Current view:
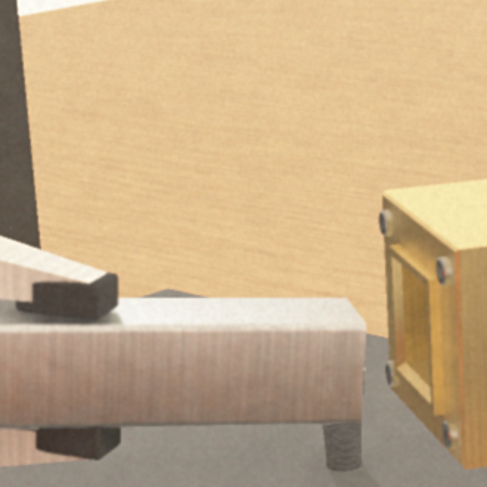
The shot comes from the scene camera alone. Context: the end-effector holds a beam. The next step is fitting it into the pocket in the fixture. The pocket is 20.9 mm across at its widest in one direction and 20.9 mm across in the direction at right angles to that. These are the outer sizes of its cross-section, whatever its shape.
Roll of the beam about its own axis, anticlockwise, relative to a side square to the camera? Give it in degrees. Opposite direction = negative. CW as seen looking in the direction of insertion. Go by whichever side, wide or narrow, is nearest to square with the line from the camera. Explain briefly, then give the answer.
Across its tip, its midline runs from [349, 408] to [355, 309]
Square to the camera, that would run from [353, 411] to [352, 307]
So it's rolled about 17° clockwise
Final answer: -17
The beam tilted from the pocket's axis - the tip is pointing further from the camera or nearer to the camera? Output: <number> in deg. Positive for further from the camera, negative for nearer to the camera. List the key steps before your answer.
If it were straight, the beam would be seen about 76° from end-on
It's seen about 78° from end-on
Its back end leans 78 - 76 = 2° further from the camera, so its tip points nearer to the camera
Final answer: -2
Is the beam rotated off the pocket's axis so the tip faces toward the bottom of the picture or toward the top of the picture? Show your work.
Tip at [352, 359]
50 mm back along its center line: [92, 362]
If it were straight, that would be at [95, 392]
The difference has a component of 30.9 px toward the top of the picture
At about 5.33 px/mm, that's 30.9 / 5.33 = 5.8 mm
Its back end leans asin(5.8 / 50) = 7° that way, so its tip points toward the bottom of the picture
Final answer: Down
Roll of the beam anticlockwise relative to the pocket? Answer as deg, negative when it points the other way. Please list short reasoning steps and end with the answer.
Across its tip, its midline runs from [349, 408] to [355, 309]
Matched to the pocket, that would run from [349, 408] to [355, 309]
So it's rolled about 0°
Final answer: 0
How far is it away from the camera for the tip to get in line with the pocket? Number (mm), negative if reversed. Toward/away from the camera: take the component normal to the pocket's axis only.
9.7
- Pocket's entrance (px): [410, 328]
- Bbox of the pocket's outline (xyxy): [394, 265, 428, 394]
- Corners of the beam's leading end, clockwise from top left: [344, 296], [366, 324], [360, 425], [339, 393]
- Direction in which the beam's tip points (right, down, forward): [0.98, -0.01, 0.20]
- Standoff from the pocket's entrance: 15.0 mm
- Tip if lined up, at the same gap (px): [338, 338]
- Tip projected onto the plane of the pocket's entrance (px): [426, 350]
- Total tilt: 7 deg
